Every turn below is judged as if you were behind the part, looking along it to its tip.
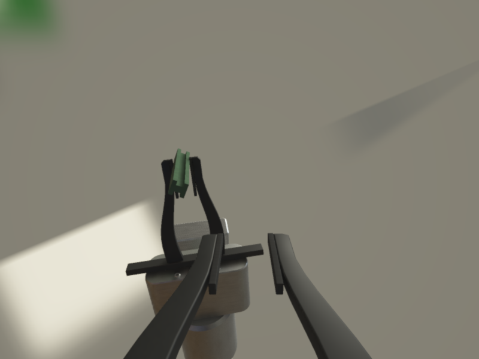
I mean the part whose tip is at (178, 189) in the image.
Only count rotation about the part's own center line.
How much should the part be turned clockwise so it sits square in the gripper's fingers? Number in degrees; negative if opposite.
27
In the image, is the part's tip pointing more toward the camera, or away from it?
toward
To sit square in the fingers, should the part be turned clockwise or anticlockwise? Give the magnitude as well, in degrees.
clockwise, 27°
